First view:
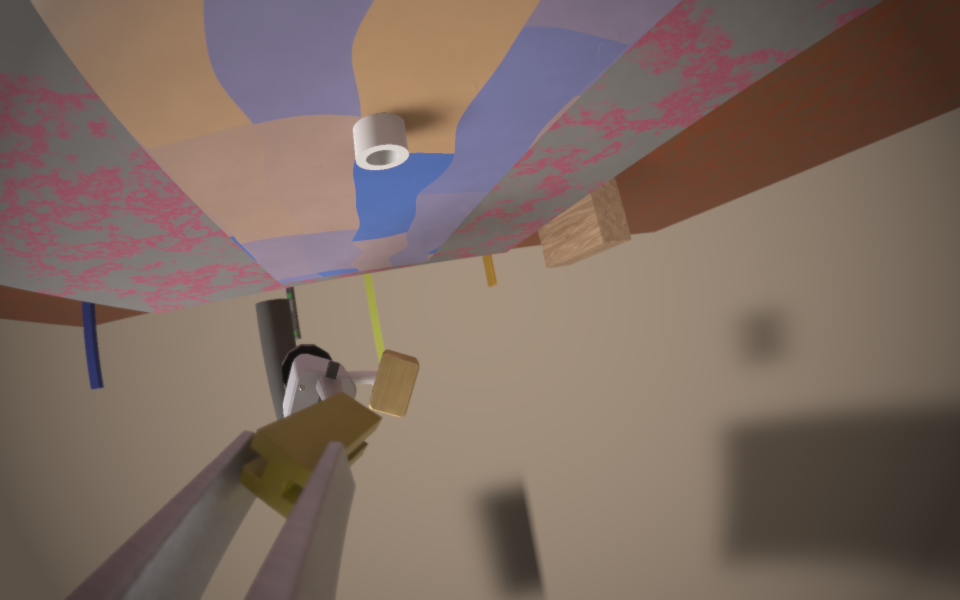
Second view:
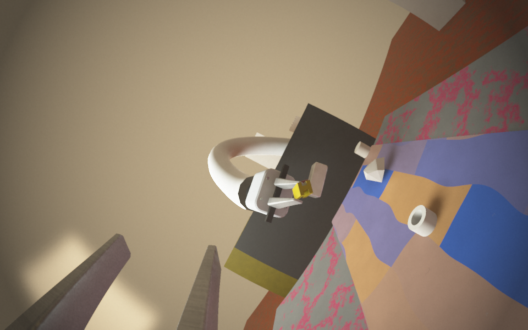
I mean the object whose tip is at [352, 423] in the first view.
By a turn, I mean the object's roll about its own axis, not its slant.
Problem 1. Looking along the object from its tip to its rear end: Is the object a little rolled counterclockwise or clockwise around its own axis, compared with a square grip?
Counterclockwise
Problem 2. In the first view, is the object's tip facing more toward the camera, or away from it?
Away
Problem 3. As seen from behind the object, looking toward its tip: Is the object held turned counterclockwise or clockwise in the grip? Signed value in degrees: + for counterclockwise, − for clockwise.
-31
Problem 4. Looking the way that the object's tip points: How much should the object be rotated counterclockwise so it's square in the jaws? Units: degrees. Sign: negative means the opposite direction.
31
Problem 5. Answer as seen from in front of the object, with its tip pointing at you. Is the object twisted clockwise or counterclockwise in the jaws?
Counterclockwise
